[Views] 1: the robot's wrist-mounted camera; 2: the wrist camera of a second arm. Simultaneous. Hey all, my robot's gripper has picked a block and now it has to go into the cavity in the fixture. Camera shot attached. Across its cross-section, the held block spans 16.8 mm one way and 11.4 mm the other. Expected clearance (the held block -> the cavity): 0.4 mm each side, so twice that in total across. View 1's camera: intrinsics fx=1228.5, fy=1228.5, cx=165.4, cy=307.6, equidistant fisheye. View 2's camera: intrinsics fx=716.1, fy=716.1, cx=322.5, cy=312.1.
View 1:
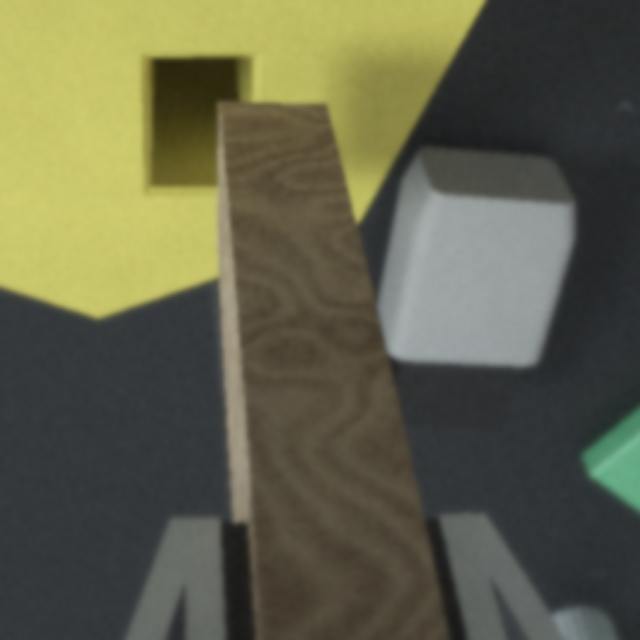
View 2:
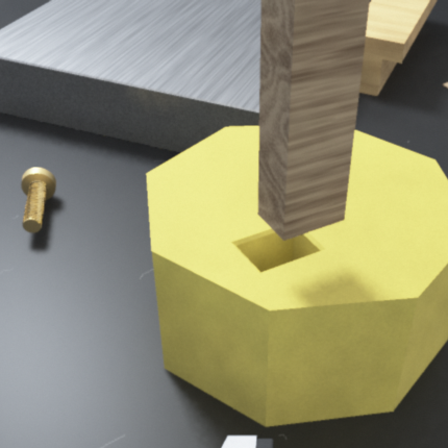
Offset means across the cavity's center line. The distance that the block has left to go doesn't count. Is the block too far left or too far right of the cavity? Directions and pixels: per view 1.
right
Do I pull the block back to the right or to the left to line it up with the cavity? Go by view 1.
left
